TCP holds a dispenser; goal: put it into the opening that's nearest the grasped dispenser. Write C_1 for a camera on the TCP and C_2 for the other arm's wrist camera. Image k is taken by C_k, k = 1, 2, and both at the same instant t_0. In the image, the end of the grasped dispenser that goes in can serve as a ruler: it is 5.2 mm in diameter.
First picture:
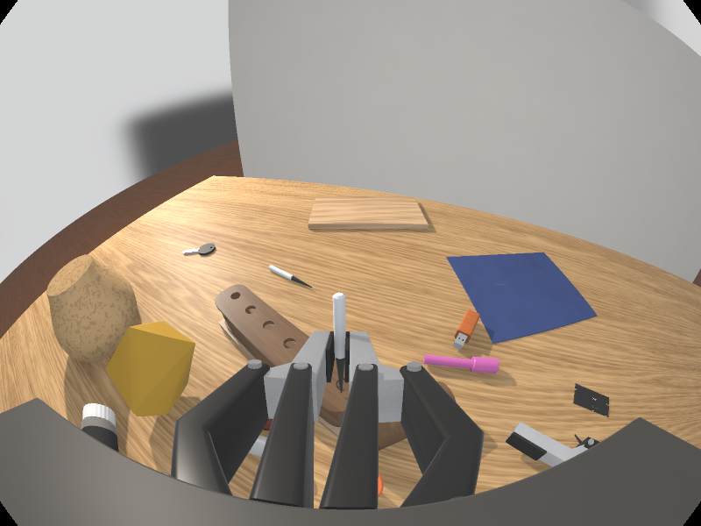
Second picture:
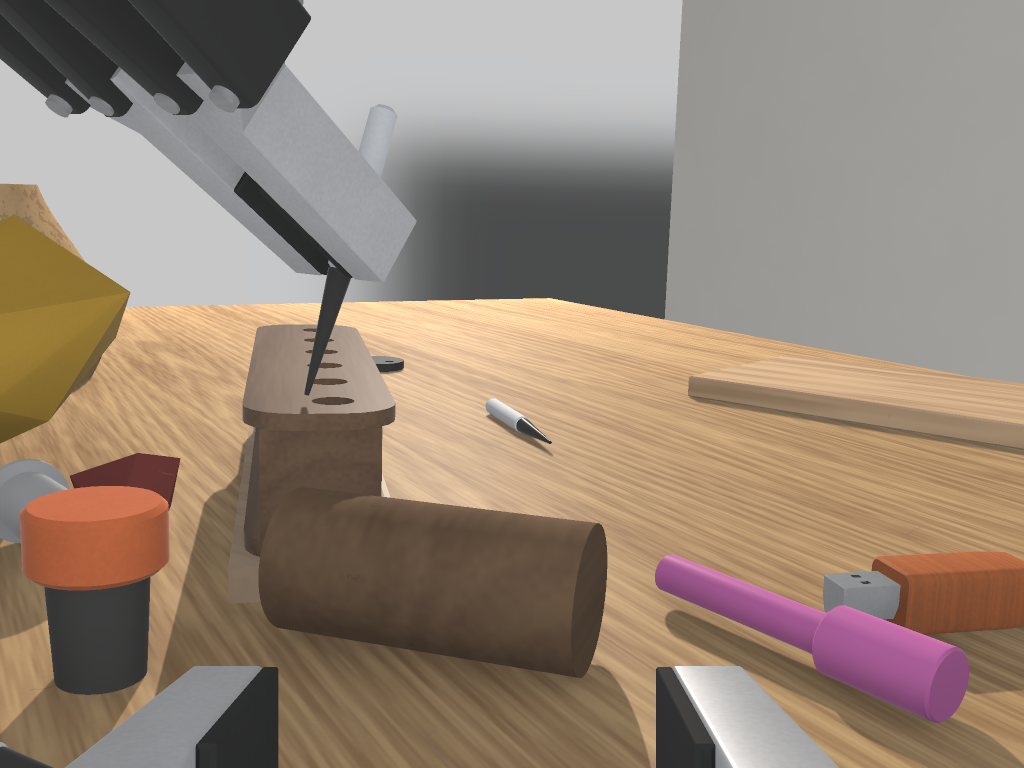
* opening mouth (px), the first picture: (343, 384)
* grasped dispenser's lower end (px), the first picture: (341, 392)
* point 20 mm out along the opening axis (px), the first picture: (342, 368)
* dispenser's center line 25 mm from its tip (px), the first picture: (340, 359)
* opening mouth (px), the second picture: (333, 400)
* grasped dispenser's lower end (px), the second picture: (306, 395)
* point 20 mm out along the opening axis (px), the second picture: (333, 305)
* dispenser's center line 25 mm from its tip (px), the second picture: (338, 278)
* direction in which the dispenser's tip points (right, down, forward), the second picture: [-0.25, 0.96, -0.10]
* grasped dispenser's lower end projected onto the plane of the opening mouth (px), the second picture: (306, 404)
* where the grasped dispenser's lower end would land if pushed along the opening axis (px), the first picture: (341, 393)

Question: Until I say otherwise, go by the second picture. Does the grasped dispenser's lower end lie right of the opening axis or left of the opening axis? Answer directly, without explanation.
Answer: left

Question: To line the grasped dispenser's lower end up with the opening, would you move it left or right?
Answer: right

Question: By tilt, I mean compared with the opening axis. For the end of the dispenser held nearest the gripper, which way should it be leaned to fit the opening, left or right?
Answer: left

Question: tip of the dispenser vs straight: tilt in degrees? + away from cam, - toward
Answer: -12.9°

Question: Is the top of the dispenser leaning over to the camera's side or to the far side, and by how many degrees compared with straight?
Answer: To the far side, 12.9 degrees.

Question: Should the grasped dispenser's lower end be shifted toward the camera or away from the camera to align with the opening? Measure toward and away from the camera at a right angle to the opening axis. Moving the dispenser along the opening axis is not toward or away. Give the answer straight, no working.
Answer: away

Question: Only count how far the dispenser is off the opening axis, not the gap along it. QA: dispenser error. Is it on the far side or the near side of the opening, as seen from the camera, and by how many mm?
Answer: Near side, 3 mm

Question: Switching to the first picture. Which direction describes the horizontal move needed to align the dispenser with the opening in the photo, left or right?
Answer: Right

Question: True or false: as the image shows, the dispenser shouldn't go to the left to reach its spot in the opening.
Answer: True
